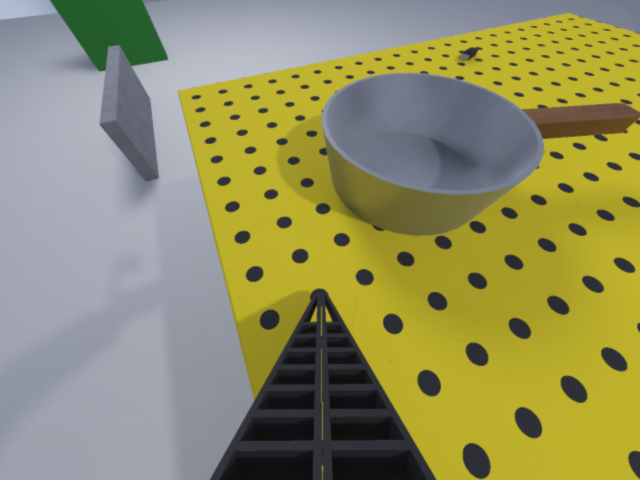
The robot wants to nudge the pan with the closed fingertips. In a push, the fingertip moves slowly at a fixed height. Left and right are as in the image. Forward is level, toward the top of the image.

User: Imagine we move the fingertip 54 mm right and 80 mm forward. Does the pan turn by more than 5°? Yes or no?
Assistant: No
